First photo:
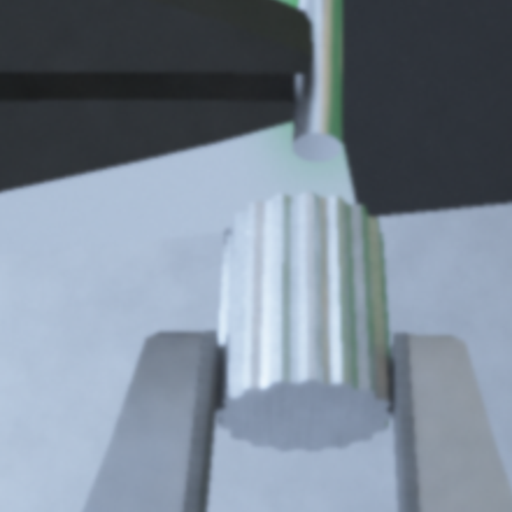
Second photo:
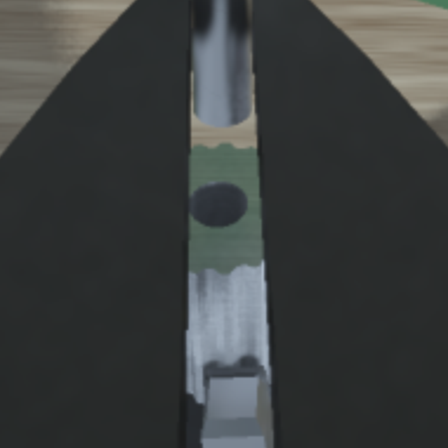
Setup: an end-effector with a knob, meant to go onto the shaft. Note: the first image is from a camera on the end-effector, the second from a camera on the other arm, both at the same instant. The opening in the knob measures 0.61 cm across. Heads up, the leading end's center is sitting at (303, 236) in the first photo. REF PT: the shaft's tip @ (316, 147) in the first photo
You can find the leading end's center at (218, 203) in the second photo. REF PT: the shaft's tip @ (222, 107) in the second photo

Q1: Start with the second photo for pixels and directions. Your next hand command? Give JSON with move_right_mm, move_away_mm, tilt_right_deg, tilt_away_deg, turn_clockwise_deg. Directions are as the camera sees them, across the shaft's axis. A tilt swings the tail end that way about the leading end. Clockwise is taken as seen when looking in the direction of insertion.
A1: {"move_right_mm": 0.7, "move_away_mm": 1.1, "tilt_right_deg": -1, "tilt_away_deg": -2, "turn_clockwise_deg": 0}
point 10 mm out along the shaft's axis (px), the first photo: (314, 221)
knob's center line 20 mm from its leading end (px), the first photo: (304, 414)
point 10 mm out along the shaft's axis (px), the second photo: (224, 183)
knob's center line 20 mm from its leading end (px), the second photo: (223, 330)
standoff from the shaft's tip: 11.6 mm
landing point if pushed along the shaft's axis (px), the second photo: (215, 115)
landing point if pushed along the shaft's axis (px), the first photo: (306, 150)

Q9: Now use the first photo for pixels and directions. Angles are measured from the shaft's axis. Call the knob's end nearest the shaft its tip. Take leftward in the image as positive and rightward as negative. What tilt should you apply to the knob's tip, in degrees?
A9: -2°
